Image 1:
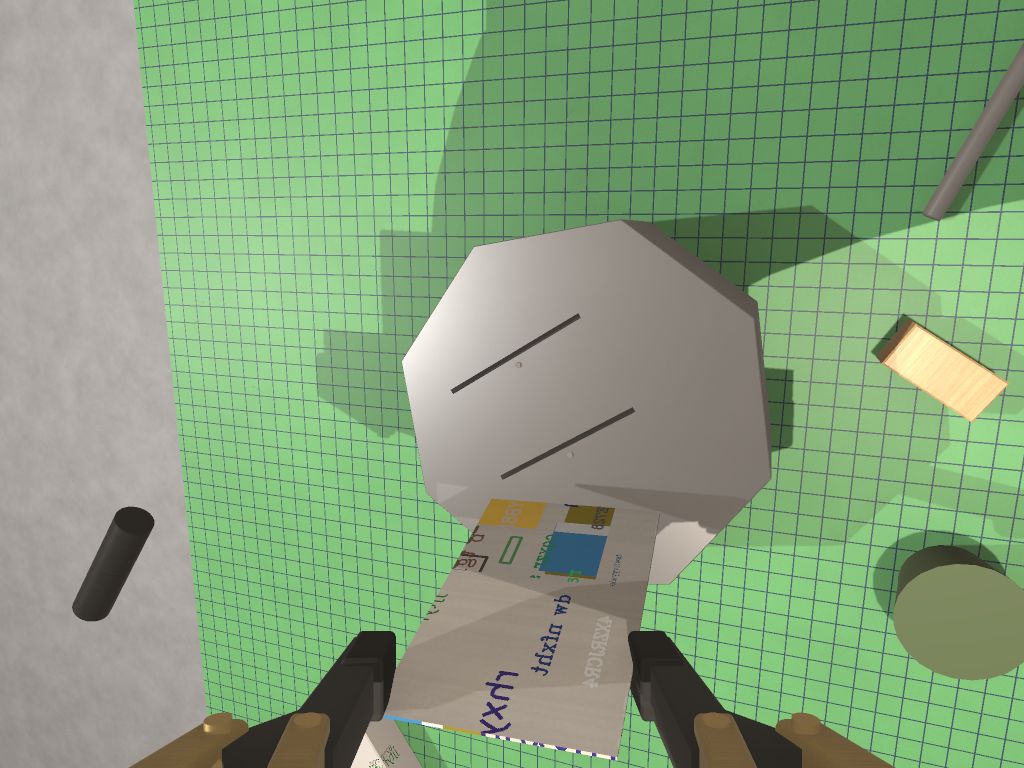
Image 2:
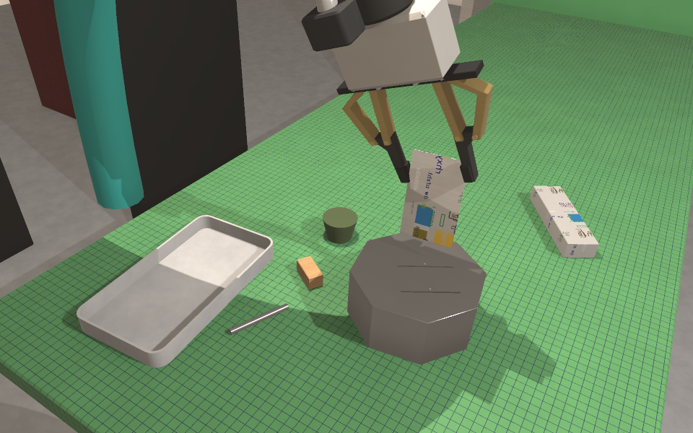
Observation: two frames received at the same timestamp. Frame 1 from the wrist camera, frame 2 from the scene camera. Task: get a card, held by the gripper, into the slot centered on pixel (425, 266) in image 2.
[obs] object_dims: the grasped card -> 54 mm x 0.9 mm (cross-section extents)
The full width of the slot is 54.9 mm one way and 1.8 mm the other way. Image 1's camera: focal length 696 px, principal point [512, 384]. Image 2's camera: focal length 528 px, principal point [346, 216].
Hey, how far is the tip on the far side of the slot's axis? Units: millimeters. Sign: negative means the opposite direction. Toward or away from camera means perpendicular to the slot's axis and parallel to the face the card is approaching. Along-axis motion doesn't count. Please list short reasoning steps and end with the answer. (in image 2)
Image 2: tip at [425, 240], slot at [425, 266]
Image 1: tip at [572, 505], slot at [564, 445]
Let g be the gap along the axis, d the offset away from image 2's camera, and s the offset to the right in image 2
s ≈ -4.1 mm
In image 2 it looks 25.2 mm out along the axis: 0.77 g + 0.64 d = 25.2
In image 1 it looks 15.0 mm across the axis (right is positive): 0.86 d - 0.51 s = 15.0
Solving: g = 20.3 mm, d = 15.0 mm
Answer: 15.0
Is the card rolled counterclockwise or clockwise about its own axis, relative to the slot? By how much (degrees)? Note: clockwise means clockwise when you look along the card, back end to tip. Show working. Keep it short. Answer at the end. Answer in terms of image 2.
Across its tip, its midline runs from [401, 232] to [450, 247]
Matched to the slot, that would run from [399, 238] to [451, 242]
So it's rolled about 30° clockwise
Answer: Clockwise, 30°
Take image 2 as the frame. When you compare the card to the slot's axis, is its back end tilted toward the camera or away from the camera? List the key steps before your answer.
Tip at [425, 240]
50 mm back along its center line: [433, 192]
If it were straight, that would be at [432, 197]
The difference has a component of 6.3 px away from the camera
At about 0.58 px/mm, that's 6.3 / 0.58 = 10.9 mm
Its back end leans asin(10.9 / 50) = 13° that way, so its tip points toward the camera
Answer: Away
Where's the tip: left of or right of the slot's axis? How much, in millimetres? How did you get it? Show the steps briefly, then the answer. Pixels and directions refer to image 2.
Tip at [425, 240], slot at [425, 266]
Gap along the axis ≈ 20.3 mm
Pushed straight in, it lands at [422, 256]
Its miss has a component of 4.2 px left
Scale that way ≈ 1.03 px/mm
Offset = 4.2 / 1.03 = 4.1 mm
Answer: Left, 4.1 mm
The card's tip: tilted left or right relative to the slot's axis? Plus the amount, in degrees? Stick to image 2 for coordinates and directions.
Left, 1°
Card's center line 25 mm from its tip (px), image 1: [554, 554]
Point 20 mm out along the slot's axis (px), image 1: [547, 462]
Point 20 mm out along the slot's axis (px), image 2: [427, 250]
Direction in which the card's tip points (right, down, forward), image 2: [-0.10, 0.91, 0.40]
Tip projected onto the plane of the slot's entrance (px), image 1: [588, 484]
